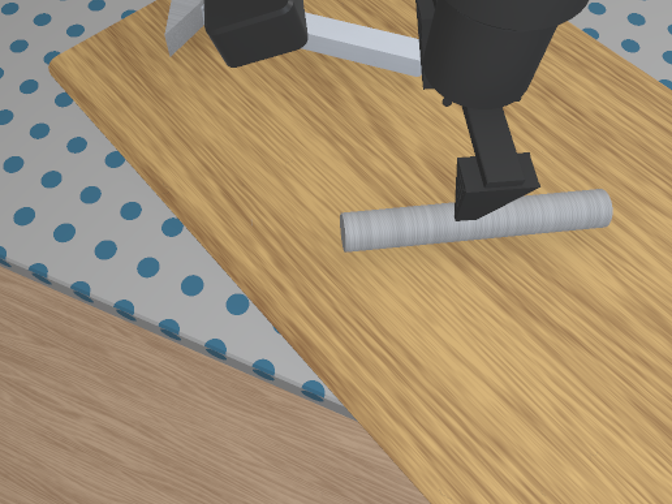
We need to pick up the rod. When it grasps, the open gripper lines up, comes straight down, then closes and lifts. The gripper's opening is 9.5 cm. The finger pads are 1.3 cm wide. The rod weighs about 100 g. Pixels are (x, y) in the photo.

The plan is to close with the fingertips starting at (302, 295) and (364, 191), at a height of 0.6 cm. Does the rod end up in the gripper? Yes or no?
No
